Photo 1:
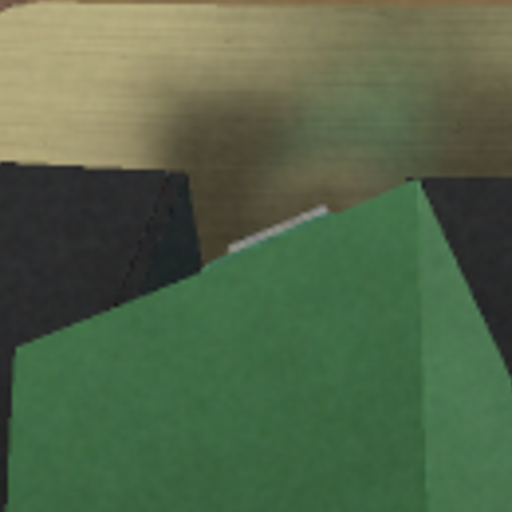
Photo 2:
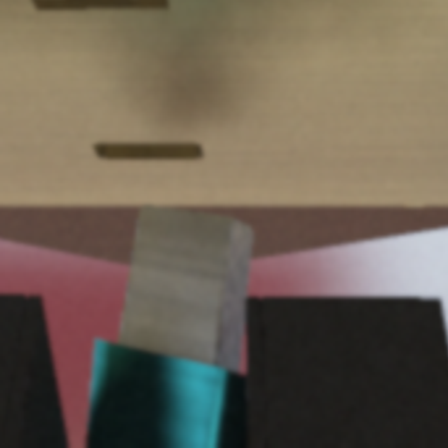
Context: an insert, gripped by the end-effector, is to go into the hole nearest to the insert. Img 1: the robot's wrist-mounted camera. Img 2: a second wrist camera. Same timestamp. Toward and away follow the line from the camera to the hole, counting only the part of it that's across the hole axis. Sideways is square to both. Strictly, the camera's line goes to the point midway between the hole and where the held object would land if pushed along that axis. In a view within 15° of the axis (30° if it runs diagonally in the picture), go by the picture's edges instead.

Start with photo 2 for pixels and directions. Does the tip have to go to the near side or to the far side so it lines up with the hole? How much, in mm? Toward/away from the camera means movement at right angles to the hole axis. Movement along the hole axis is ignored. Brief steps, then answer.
Photo 2: tip at (196, 215), hole at (148, 151)
Photo 1: tip at (287, 250), hole at (345, 248)
Let g be the gap along the axis, d the offset away from photo 2's camera, and s the offset to the right in photo 2
s ≈ 4.0 mm
In photo 2 it looks 4.1 mm out along the axis: 0.98 g + 0.22 d = 4.1
In photo 1 it looks 1.7 mm out along the axis: 0.34 g - 0.91 d + 0.26 s = 1.7
Solving: g = 4.0 mm, d = 0.8 mm
Final answer: near side, 0.8 mm
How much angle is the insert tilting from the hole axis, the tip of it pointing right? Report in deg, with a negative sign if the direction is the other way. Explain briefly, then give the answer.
Tip at (196, 215)
10 mm back along its center line: (173, 387)
If it were straight, that would be at (195, 390)
The difference has a component of 21.9 px left
At about 13.9 px/mm, that's 21.9 / 13.9 = 1.6 mm
Its tail end leans asin(1.6 / 10) = 9° that way, so its tip points right
Final answer: 9
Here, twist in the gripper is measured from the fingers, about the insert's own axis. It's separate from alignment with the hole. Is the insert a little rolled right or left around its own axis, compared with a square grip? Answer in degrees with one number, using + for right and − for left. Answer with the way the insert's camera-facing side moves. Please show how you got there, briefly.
Across its tip, its midline runs from (153, 208) to (242, 222)
Square in the fingers, that would run from (147, 204) to (247, 226)
So it's rolled about 24° left
Final answer: -24
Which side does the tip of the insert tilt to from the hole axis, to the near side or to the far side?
near side
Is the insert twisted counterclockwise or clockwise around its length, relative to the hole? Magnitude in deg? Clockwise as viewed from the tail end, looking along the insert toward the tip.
counterclockwise, 23°
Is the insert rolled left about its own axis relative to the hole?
yes
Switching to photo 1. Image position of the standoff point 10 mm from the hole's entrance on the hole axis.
(329, 292)
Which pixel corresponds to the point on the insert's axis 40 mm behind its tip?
(286, 489)
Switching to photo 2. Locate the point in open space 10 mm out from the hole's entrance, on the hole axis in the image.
(142, 312)
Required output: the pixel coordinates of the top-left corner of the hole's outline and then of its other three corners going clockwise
(90, 143), (201, 143), (204, 159), (98, 159)
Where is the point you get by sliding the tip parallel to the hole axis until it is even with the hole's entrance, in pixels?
(197, 154)
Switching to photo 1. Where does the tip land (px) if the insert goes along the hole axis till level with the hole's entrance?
(295, 234)
